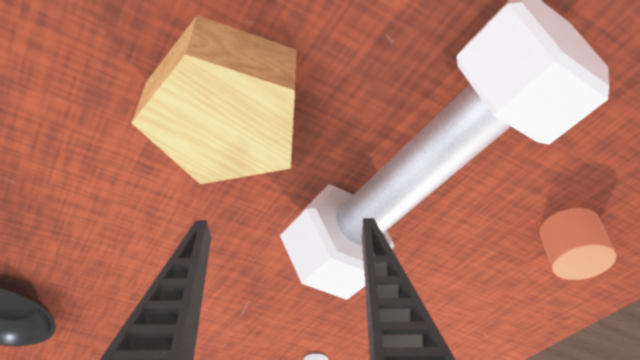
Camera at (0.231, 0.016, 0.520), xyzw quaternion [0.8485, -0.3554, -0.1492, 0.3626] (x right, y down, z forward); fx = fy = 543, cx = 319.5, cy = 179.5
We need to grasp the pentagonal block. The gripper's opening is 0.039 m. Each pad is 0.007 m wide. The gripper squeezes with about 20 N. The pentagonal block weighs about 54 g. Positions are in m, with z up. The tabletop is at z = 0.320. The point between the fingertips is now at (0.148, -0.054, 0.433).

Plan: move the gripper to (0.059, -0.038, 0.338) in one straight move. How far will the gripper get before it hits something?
About 0.118 m

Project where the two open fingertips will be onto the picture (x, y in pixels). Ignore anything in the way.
(88, 134) and (175, 133)

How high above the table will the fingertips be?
0.018 m
